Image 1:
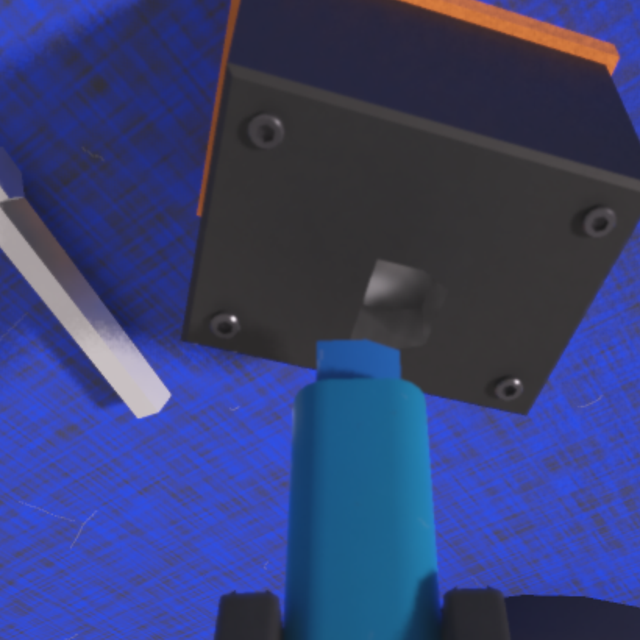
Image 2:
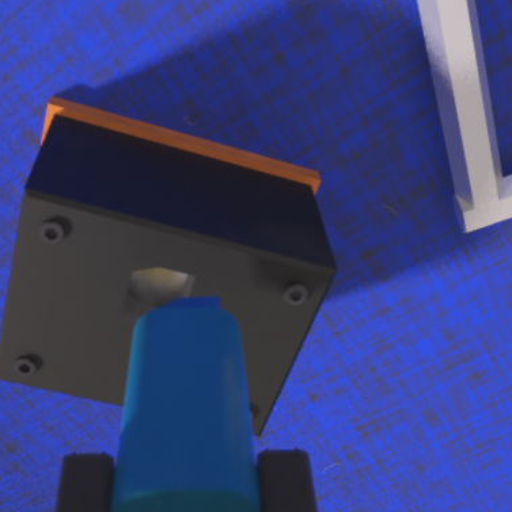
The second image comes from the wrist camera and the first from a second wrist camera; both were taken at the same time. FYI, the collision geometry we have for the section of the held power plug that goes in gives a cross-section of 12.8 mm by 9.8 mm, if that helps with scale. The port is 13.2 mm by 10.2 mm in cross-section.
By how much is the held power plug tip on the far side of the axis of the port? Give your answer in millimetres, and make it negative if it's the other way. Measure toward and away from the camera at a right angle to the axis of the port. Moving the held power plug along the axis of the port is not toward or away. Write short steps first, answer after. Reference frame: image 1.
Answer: Image 1: leading end at (359, 376), port at (400, 309)
Image 2: leading end at (187, 333), port at (155, 301)
Let g be the gap along the axis, d the offset away from image 1's camera, and s the offset to the right in image 1
s ≈ -5.5 mm
In image 1 it looks 7.7 mm out along the axis: 0.59 g + 0.81 d + 0.03 s = 7.7
In image 2 it looks 4.6 mm out along the axis: 0.53 g - 0.84 d + 0.1 s = 4.6
Solving: g = 11.7 mm, d = 1.2 mm
Final answer: +1.2

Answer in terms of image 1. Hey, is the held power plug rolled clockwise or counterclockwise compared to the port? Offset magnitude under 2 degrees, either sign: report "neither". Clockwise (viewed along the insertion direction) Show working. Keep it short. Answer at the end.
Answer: Across its leading end, its midline runs from (320, 377) to (398, 375)
Matched to the port, that would run from (321, 368) to (396, 383)
So it's rolled about 17° counterclockwise
Final answer: counterclockwise

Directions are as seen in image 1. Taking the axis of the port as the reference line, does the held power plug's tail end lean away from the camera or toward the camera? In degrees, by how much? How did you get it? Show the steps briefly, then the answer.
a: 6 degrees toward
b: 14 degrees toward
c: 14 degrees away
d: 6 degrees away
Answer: If it were straight, the held power plug would be seen about 40° from end-on
It's seen about 46° from end-on
Its tail end leans 46 - 40 = 6° away from the camera, so its leading end points toward the camera
Final answer: d
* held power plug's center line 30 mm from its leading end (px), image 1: (362, 581)
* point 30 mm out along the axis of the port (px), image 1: (409, 473)
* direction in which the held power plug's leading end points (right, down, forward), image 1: [-0.01, -0.82, 0.58]
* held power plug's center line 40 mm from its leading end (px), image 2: (186, 503)
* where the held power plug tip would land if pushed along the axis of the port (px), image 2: (187, 294)
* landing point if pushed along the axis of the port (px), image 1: (359, 319)
